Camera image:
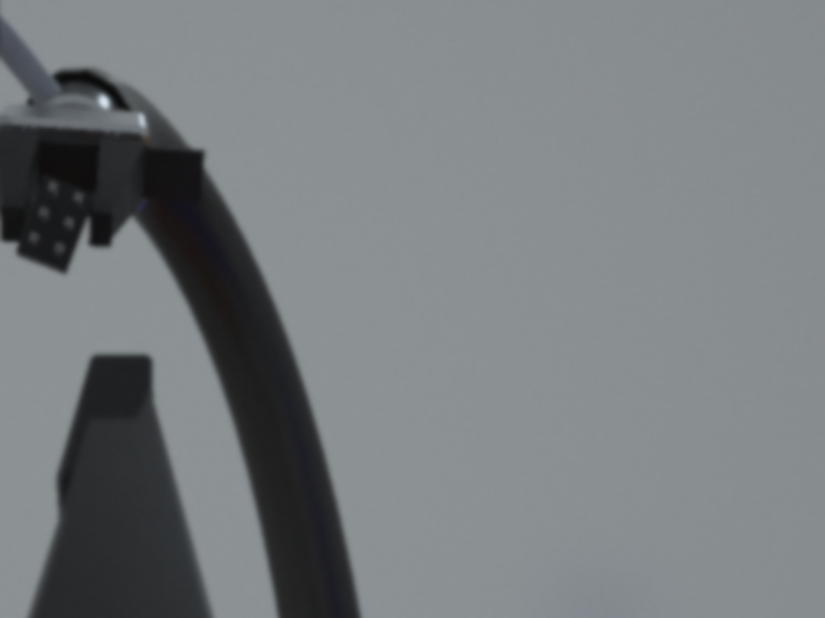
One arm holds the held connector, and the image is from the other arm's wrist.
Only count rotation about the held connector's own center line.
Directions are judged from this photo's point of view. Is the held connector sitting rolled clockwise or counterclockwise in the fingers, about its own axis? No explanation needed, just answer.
Clockwise
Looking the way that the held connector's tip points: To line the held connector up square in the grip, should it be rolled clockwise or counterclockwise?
Clockwise
